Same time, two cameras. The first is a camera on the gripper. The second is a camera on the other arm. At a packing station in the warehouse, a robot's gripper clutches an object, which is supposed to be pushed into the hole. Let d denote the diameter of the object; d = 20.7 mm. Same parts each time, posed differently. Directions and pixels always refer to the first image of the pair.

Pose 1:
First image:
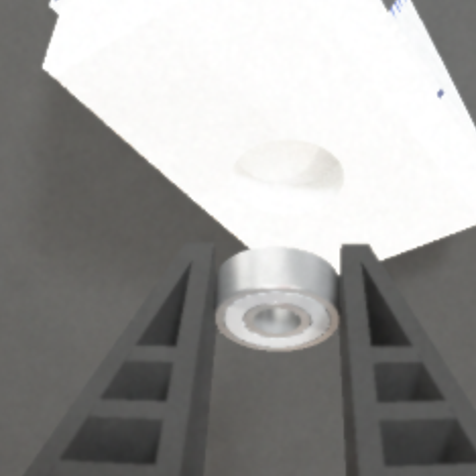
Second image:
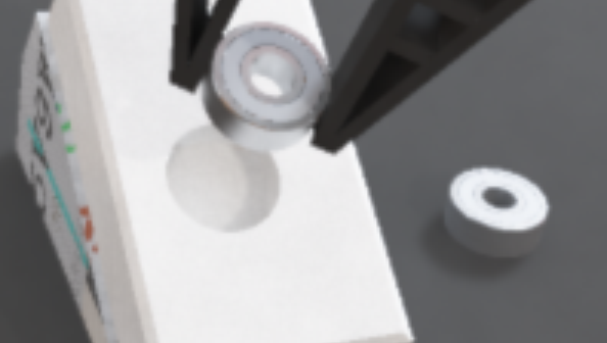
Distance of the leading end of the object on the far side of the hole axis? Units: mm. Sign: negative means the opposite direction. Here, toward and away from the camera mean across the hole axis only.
-2.7

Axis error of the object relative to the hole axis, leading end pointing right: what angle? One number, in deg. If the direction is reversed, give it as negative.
0

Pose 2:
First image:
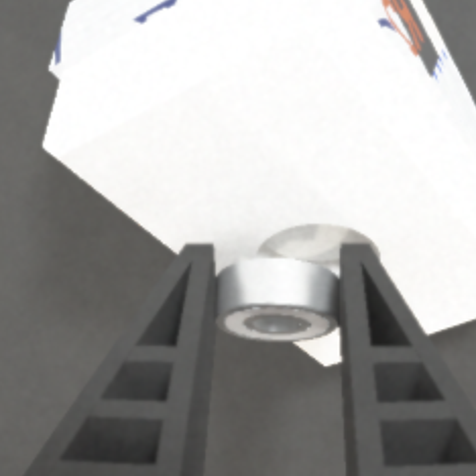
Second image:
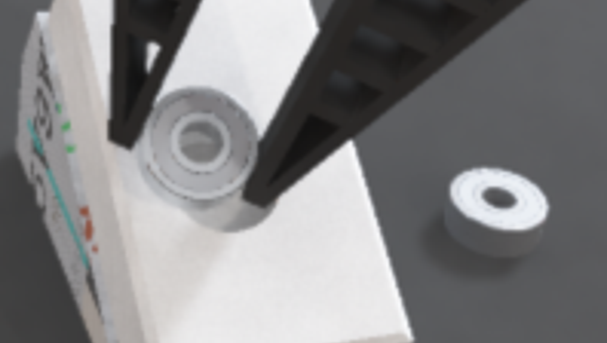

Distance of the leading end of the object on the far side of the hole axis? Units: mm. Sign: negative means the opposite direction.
0.1

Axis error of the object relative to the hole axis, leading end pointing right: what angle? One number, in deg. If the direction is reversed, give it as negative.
1

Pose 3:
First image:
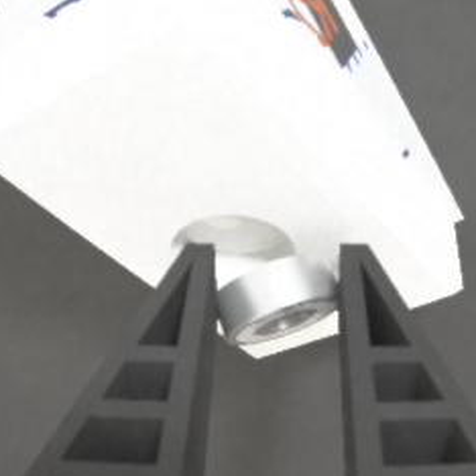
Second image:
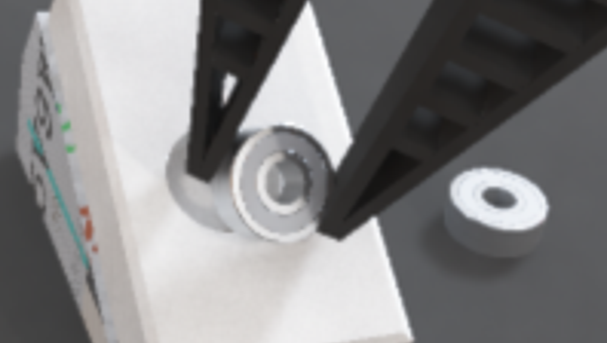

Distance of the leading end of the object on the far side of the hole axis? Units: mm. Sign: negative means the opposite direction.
0.4

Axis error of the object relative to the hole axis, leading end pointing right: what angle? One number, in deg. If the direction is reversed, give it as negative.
-21

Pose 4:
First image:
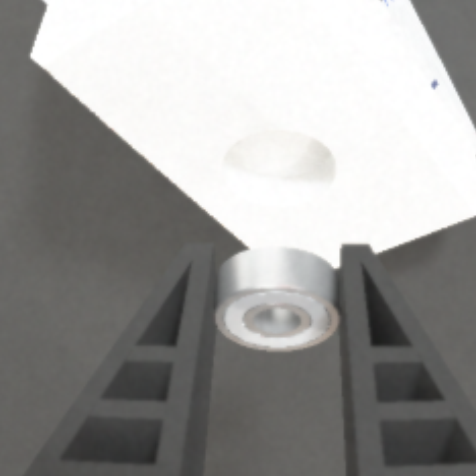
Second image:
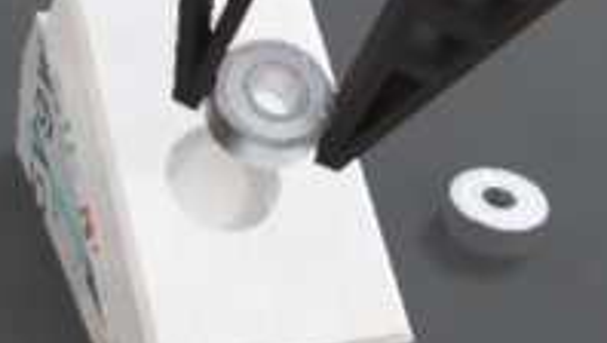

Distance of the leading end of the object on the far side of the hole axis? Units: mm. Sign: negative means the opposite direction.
0.0

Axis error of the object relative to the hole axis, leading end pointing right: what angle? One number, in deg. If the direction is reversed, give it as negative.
0

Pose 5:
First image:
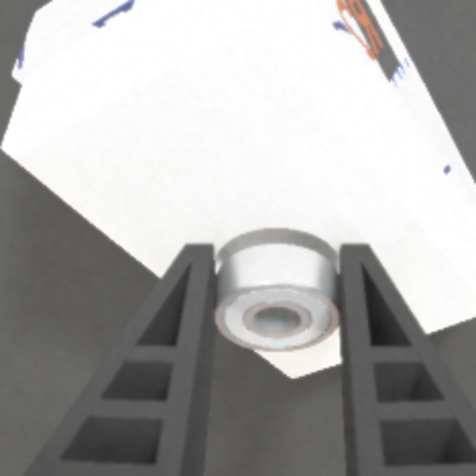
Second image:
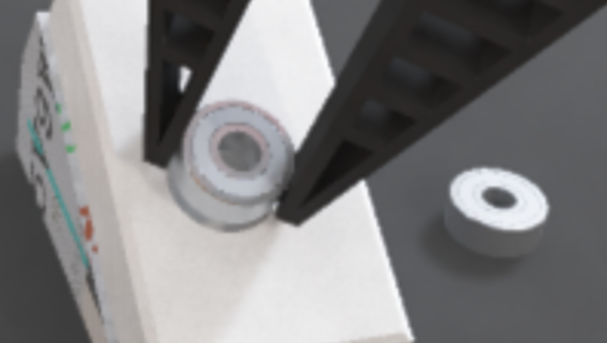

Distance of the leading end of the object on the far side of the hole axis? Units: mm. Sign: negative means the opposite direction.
0.0

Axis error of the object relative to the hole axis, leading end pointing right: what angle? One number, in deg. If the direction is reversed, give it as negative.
0
